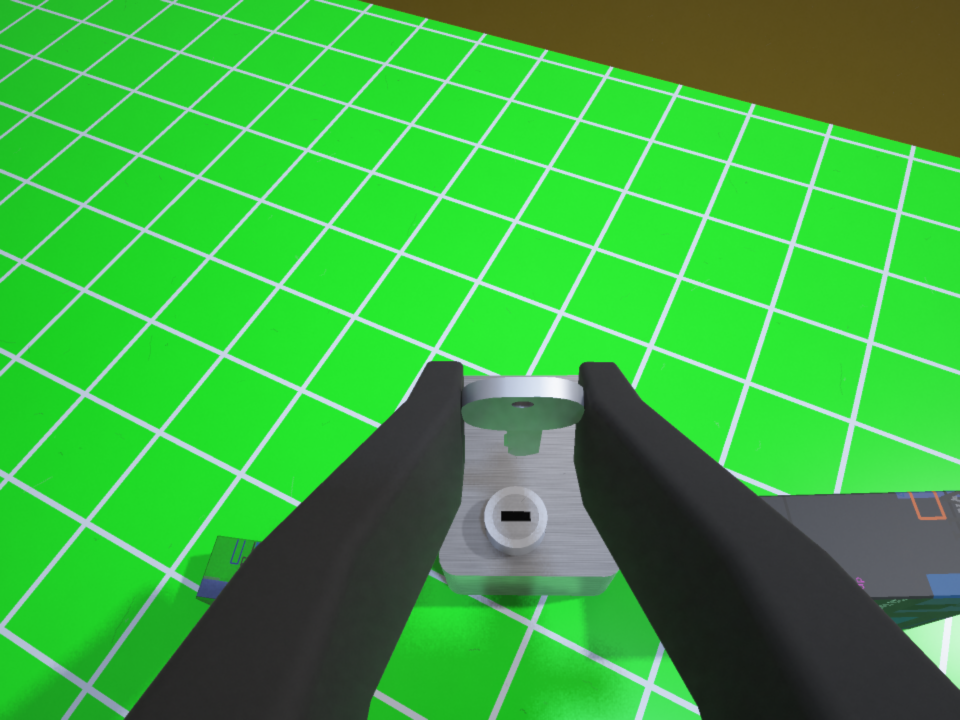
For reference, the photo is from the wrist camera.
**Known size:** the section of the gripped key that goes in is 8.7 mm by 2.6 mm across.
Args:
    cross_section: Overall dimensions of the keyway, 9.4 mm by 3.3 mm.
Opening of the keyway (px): (515, 516)
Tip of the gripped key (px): (520, 450)
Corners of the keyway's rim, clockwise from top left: (500, 511), (530, 511), (530, 521), (500, 521)
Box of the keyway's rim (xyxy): [500, 511, 530, 521]
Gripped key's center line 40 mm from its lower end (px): (522, 402)
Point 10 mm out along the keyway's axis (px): (516, 506)
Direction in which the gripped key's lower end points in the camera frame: [0.05, 0.36, 0.93]
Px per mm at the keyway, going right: 3.2
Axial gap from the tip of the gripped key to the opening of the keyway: 52.5 mm
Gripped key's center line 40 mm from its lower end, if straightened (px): (524, 367)
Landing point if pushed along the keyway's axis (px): (516, 516)
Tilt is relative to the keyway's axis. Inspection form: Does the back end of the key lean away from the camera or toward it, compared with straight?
The back end leans 10° toward the camera.
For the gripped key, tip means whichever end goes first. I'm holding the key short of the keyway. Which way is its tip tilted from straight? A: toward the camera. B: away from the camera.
B
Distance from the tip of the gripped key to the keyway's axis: 0.3 mm
